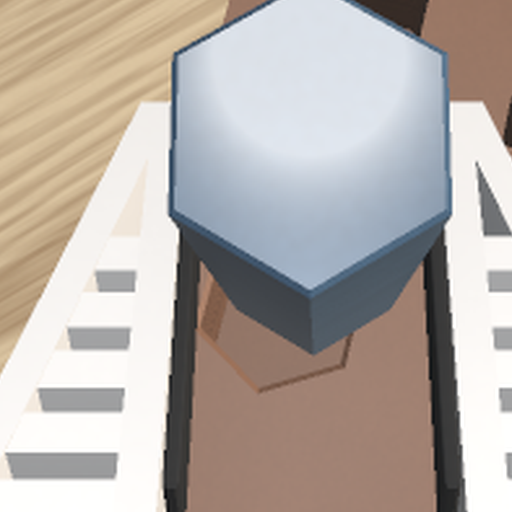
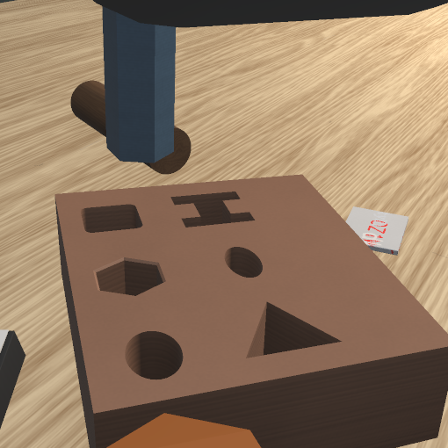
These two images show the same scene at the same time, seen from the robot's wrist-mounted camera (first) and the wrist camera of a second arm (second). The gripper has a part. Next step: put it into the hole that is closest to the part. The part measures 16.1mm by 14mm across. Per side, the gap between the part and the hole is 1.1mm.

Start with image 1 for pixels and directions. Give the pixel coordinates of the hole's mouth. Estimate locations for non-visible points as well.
(280, 302)
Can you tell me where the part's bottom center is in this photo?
(313, 264)
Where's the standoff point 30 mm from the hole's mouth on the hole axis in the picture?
(274, 265)
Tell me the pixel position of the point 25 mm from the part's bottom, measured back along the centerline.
(312, 235)
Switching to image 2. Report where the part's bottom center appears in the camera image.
(140, 150)
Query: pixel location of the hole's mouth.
(129, 275)
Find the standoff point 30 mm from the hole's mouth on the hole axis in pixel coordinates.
(125, 171)
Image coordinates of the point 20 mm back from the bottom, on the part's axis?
(139, 71)
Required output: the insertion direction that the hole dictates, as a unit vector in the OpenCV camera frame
[-0.08, 0.89, 0.45]
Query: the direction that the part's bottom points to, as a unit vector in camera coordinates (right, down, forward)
[-0.11, 0.87, 0.48]
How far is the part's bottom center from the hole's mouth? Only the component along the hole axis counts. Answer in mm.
35 mm
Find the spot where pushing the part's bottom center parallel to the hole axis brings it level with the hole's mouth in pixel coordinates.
(143, 273)
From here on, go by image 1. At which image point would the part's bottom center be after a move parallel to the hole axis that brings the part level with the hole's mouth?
(313, 308)
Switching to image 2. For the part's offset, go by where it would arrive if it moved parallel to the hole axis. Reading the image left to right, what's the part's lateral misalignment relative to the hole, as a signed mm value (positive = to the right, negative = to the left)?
+4 mm
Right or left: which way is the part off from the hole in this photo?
It's off to the right.
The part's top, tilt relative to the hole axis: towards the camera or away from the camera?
Towards
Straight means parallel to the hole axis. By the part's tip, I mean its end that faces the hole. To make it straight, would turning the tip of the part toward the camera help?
Yes
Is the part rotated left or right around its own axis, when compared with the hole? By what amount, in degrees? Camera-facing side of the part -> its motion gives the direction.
14° right
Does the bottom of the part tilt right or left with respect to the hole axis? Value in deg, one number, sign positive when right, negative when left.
-1
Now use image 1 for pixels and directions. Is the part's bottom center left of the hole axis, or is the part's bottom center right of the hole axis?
Right
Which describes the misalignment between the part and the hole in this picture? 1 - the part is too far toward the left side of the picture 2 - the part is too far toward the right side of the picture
2
